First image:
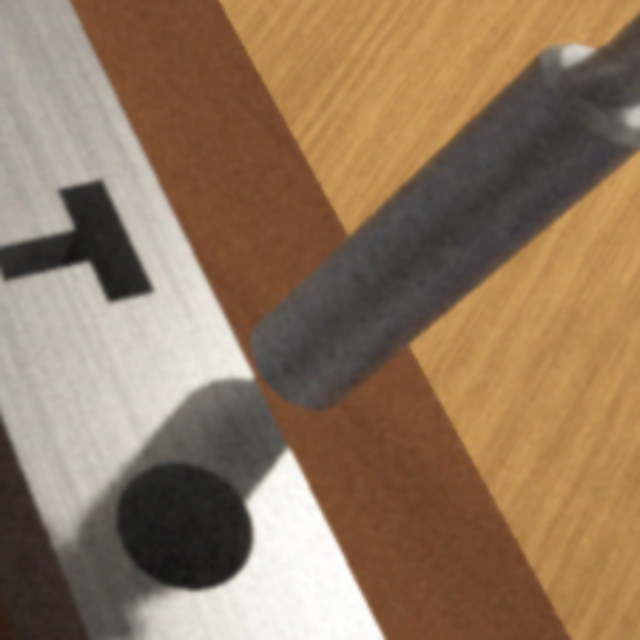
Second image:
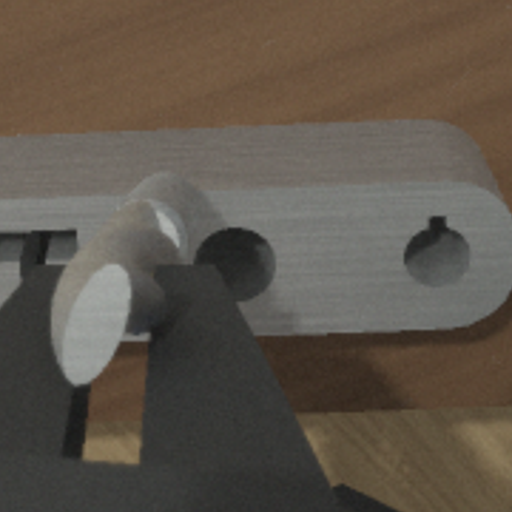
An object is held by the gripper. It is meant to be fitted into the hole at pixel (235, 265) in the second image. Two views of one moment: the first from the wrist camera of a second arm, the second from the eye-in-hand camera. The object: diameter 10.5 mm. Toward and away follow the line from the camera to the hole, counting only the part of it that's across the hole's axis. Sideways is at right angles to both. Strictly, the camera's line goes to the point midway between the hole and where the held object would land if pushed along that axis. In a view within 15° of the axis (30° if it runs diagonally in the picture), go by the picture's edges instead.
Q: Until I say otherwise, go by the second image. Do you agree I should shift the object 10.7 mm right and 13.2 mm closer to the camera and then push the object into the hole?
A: No. That move goes the wrong way. Swing the object's back end 2 degrees right and 21 degrees farther from the camera, pivoting on its leading end. Shift the object 10.7 mm right and 13.2 mm farther from the camera. Then push it straight in.
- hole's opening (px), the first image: [185, 525]
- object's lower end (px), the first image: [291, 369]
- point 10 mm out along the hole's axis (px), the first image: [213, 481]
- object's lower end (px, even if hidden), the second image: [165, 207]
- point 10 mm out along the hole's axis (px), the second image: [236, 299]
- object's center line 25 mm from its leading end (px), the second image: [153, 228]
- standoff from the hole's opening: 6.1 mm
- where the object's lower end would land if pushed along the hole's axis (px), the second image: [166, 188]
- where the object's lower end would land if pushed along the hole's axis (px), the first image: [272, 399]

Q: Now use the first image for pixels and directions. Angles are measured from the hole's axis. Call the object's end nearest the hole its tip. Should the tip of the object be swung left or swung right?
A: It should be swung right.

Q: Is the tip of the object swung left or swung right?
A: It's swung left.

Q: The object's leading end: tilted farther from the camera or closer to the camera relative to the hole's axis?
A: closer
